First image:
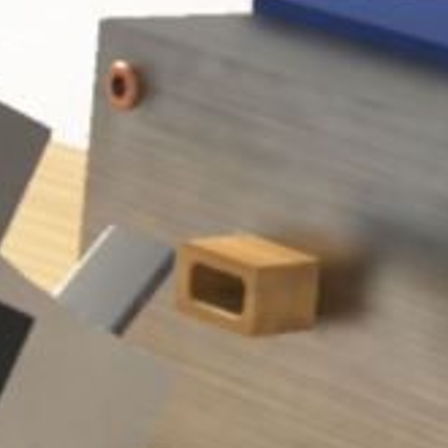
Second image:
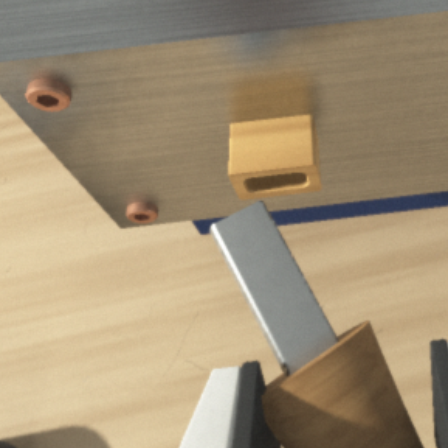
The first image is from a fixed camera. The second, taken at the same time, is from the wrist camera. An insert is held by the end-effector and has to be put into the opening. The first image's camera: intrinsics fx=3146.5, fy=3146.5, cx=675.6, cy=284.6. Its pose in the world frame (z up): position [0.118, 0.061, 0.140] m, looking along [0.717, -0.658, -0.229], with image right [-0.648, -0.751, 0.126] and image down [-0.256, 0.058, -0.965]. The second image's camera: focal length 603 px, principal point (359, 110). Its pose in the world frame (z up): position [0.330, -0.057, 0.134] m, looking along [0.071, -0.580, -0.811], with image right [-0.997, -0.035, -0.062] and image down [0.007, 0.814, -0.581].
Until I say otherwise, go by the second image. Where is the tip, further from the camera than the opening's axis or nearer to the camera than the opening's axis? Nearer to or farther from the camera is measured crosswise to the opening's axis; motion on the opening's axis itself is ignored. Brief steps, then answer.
The second image: tip at (235, 214), opening at (276, 183)
The first image: tip at (142, 246), opening at (215, 289)
Let g be the gap along the axis, d the offset away from the second image's camera, and s the offset to the right in the second image
s ≈ -4.7 mm
In the second image it looks 3.3 mm out along the axis: 0.87 g + 0.49 d + 0.02 s = 3.3
In the first image it looks -4.5 mm across the axis (down is positive): 0.86 d + 0.5 s = -4.5
Solving: g = 5.3 mm, d = -2.5 mm
Answer: nearer
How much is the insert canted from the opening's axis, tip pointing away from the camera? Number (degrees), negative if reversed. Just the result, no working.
-20
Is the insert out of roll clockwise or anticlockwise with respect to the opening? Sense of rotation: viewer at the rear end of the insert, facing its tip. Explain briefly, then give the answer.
Across its tip, its midline runs from (209, 228) to (261, 201)
Matched to the opening, that would run from (209, 229) to (261, 199)
So it's rolled about 18° clockwise
Answer: clockwise
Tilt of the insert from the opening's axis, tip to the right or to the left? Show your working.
Tip at (235, 214)
20 mm back along its center line: (322, 377)
If it were straight, that would be at (230, 408)
The difference has a component of 94.5 px to the right
At about 10.04 px/mm, that's 94.5 / 10.04 = 9.4 mm
Its rear end leans asin(9.4 / 20) = 28° that way, so its tip points to the left
Answer: left
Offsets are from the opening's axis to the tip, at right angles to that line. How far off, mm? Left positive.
4.7 mm
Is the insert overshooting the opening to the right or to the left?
left
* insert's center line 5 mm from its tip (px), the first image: (117, 277)
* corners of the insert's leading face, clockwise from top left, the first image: (110, 222), (178, 248), (174, 271), (107, 245)
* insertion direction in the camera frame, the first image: [0.66, -0.09, 0.75]
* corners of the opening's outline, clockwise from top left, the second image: (243, 179), (304, 172), (308, 186), (249, 193)
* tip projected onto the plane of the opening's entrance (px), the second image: (236, 173)
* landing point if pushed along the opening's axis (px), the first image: (189, 242)
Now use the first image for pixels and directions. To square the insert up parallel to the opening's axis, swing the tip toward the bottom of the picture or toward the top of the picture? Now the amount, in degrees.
29° down
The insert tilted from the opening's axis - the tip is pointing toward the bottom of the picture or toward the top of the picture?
up
